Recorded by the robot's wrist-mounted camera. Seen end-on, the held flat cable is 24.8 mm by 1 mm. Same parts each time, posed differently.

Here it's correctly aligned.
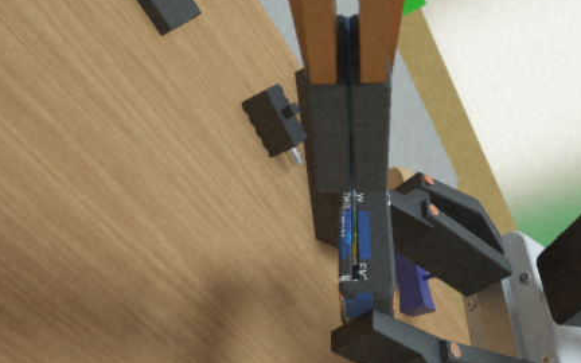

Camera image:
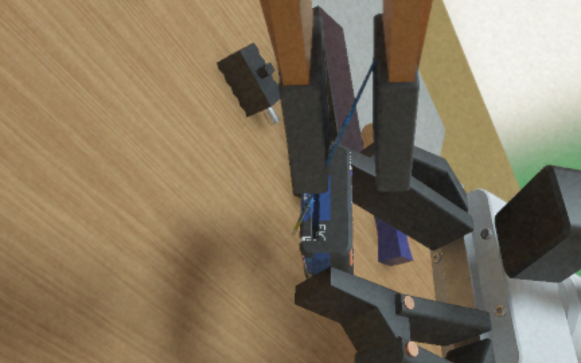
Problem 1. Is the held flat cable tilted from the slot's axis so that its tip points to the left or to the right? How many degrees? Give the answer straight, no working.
left, 15°

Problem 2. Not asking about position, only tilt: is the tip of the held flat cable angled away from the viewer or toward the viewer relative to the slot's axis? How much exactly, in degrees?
away, 12°

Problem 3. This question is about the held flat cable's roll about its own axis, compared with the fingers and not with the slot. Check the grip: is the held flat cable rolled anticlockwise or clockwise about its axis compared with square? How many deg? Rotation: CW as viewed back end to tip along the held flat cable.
clockwise, 21°

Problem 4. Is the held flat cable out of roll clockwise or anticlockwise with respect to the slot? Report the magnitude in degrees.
clockwise, 20°
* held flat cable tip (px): (309, 198)

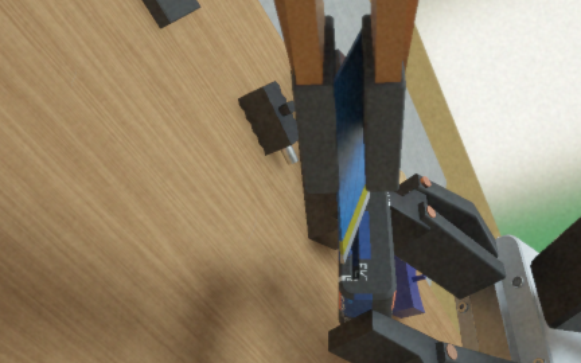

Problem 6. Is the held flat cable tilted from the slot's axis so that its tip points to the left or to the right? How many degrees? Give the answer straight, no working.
right, 2°

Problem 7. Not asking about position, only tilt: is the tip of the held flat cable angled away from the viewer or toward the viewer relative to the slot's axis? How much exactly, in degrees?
0°

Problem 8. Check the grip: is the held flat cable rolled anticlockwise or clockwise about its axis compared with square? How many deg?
clockwise, 18°

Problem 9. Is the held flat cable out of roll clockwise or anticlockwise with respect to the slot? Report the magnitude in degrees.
clockwise, 18°
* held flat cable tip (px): (356, 227)

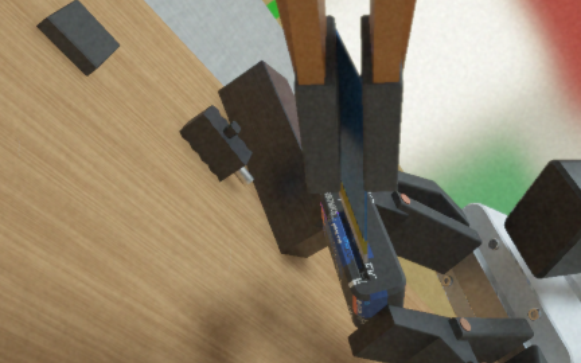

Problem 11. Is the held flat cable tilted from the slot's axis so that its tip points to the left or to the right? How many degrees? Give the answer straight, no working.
0°

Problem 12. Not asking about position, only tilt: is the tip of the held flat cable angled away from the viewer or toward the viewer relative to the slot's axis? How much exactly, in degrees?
0°

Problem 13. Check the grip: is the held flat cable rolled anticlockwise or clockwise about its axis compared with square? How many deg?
anticlockwise, 16°

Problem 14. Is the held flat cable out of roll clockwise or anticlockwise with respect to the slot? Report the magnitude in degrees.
0°
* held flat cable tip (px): (352, 227)

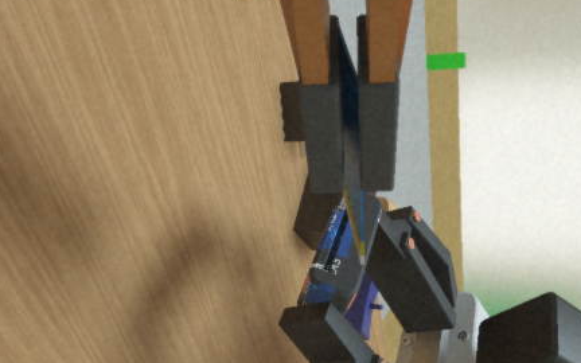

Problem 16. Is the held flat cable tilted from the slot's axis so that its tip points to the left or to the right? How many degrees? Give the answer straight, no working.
right, 16°

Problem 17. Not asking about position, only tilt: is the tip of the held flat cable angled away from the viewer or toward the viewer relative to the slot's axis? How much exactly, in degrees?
away, 6°

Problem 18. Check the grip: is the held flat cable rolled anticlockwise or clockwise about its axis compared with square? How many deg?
anticlockwise, 11°

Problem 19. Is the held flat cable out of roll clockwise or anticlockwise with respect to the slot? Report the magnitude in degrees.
anticlockwise, 27°
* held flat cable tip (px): (353, 227)

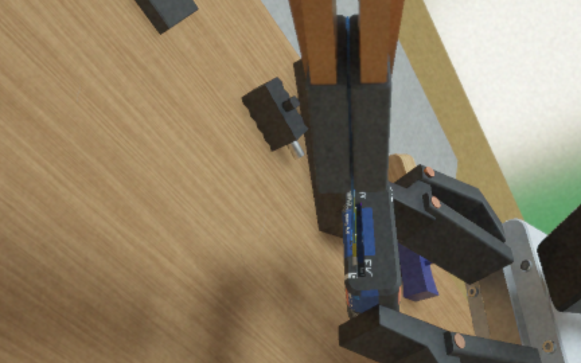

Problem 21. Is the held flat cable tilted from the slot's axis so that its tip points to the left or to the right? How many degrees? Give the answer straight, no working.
left, 1°

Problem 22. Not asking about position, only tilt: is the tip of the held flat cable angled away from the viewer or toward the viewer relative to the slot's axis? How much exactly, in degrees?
toward, 2°

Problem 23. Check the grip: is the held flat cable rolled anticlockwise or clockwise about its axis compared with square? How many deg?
0°

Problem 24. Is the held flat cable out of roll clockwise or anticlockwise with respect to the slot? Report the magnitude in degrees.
clockwise, 1°
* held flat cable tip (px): (354, 227)
